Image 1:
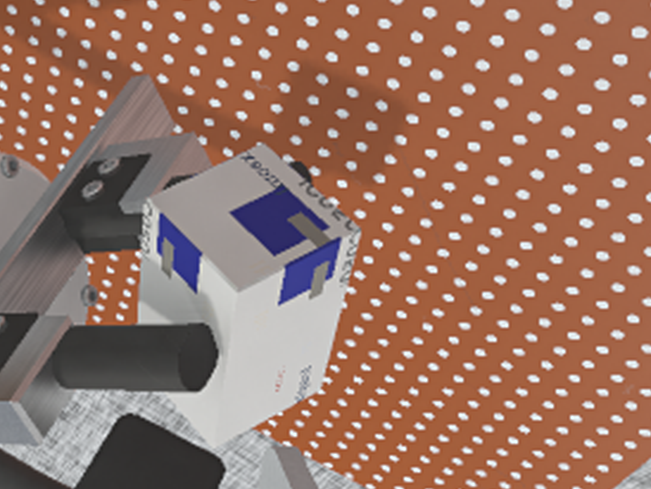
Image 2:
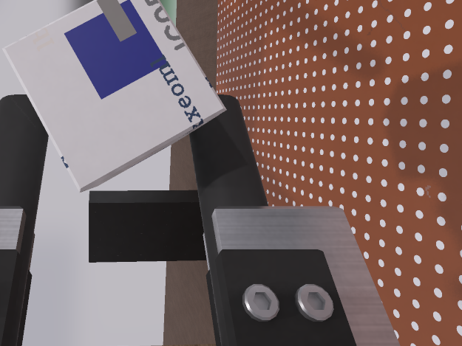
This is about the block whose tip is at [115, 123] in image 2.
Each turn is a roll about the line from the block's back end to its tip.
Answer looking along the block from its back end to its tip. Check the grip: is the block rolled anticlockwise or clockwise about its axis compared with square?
Anticlockwise
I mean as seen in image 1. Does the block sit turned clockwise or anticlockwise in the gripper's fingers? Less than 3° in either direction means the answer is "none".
Clockwise
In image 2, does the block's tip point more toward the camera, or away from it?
Away
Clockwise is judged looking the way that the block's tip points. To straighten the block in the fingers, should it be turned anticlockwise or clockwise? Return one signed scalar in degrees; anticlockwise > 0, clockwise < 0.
-29
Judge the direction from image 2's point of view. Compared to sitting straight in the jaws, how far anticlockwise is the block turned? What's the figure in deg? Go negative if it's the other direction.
29
